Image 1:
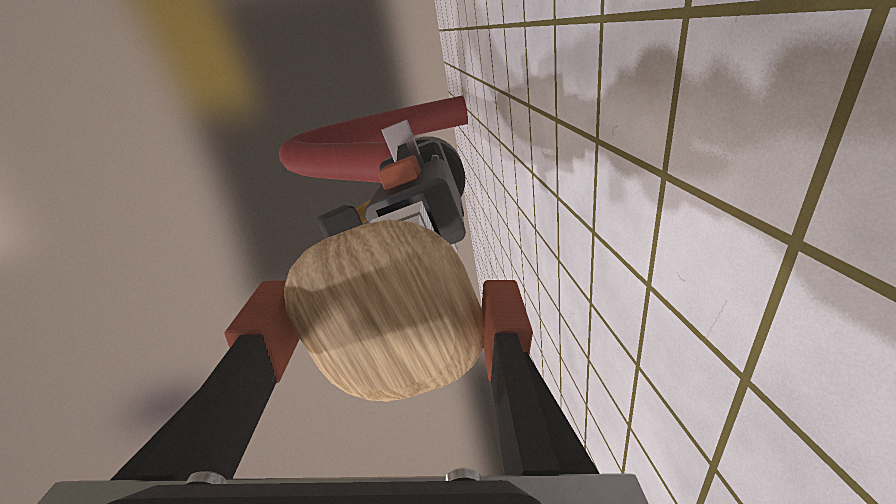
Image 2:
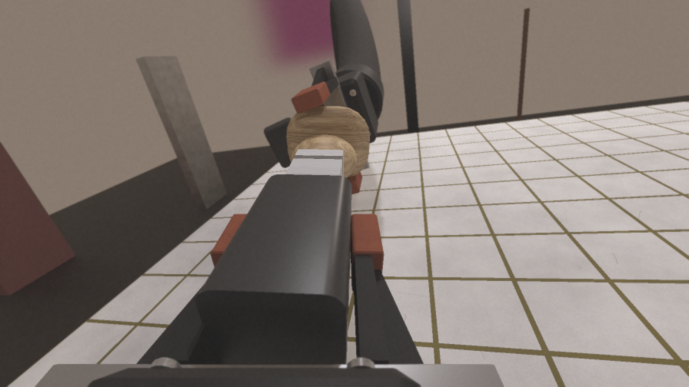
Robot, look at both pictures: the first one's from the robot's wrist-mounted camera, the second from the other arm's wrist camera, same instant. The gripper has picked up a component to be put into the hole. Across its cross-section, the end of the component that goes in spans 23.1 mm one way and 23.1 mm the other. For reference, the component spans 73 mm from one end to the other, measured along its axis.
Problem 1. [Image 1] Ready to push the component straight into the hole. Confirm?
Yes. It's lined up and straight, so guide it straight in.
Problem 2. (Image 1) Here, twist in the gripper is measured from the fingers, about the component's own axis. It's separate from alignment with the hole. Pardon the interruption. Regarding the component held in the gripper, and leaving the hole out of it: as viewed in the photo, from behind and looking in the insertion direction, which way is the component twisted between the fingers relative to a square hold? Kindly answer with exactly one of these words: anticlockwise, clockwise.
anticlockwise
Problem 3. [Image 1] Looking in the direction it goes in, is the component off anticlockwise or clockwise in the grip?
anticlockwise
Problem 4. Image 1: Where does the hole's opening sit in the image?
[409, 224]
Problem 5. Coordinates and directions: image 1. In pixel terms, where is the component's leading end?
[407, 233]
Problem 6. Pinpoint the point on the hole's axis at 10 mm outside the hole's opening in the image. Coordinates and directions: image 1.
[407, 231]
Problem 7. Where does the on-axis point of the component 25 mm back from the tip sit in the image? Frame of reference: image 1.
[402, 256]
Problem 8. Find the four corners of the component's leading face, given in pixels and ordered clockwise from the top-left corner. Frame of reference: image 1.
[373, 219], [421, 201], [439, 246], [394, 262]
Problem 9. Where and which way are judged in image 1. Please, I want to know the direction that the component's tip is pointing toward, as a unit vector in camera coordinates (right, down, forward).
[-0.02, -0.38, 0.93]
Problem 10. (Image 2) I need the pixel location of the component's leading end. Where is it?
[314, 198]
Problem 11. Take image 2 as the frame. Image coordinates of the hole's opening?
[309, 212]
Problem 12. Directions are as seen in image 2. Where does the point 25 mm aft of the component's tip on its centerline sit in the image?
[320, 173]
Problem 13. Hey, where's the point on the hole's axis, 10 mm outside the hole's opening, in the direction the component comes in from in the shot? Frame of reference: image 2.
[313, 199]
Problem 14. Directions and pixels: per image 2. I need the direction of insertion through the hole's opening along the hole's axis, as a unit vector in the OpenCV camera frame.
[-0.05, 0.49, -0.87]
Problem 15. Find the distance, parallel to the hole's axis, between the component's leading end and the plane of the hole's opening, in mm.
11.6 mm
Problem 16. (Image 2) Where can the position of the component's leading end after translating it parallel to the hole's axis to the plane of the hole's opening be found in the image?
[310, 212]
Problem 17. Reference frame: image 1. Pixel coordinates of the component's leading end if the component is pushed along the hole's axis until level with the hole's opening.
[409, 224]
